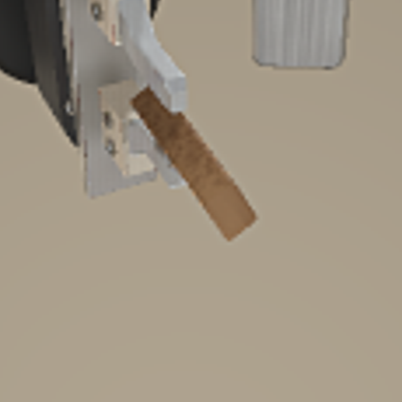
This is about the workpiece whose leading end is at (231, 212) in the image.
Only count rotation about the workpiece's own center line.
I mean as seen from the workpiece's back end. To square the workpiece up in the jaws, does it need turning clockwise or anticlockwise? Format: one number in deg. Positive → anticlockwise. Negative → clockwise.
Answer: 27
